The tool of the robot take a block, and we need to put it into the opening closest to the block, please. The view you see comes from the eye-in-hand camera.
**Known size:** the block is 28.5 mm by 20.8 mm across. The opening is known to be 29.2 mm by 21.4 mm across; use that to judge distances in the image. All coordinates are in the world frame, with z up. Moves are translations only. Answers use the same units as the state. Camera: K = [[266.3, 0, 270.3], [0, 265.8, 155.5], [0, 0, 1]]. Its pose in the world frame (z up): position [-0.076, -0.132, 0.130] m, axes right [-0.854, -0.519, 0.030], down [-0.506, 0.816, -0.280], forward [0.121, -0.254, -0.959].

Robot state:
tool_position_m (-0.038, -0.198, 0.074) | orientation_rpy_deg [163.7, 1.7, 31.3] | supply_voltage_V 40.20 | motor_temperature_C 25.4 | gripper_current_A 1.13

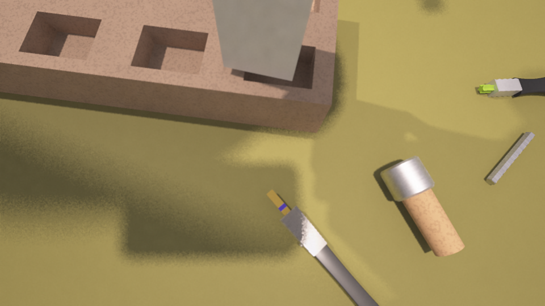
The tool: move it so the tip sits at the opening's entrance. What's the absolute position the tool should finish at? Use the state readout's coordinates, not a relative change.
(-0.046, -0.200, 0.071)
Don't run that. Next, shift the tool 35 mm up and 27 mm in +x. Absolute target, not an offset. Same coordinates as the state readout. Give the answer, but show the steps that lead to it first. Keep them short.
Now at (-0.038, -0.198, 0.074)
Move by (0.027, 0.000, 0.035)
x: -0.038 + 0.027 = -0.011
y: -0.198 + 0.000 = -0.198
z: 0.074 + 0.035 = 0.109
Answer: (-0.011, -0.198, 0.109)
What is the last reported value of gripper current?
1.13 A
